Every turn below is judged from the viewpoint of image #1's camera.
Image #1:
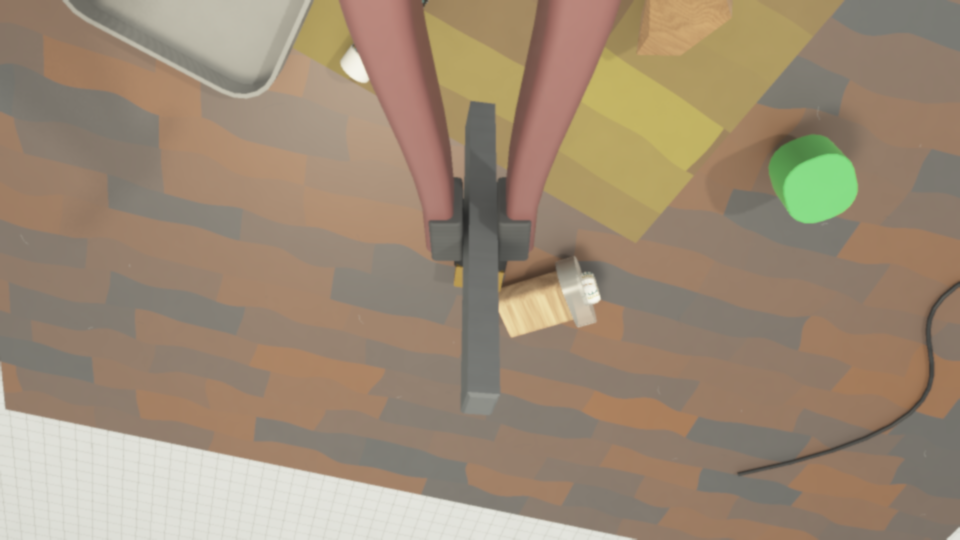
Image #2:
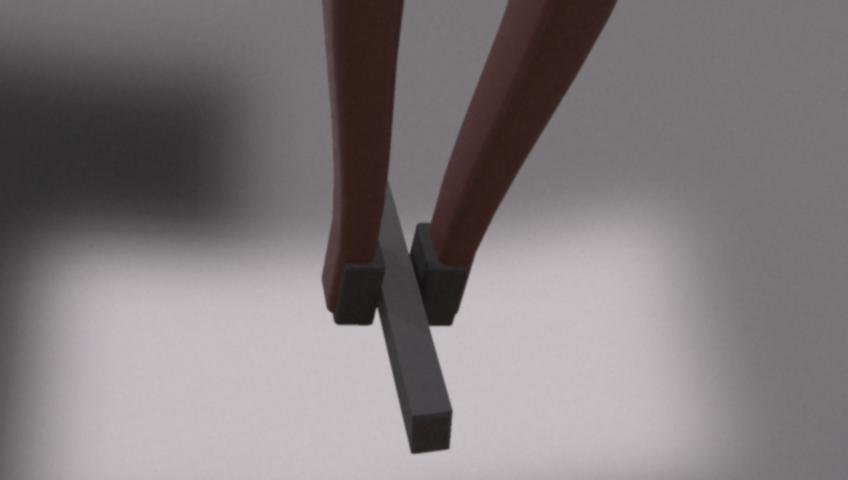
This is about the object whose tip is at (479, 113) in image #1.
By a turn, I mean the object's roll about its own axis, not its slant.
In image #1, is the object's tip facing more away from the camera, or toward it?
away

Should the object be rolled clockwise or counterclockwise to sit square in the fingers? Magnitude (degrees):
counterclockwise, 10 deg

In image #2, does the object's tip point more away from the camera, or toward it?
toward
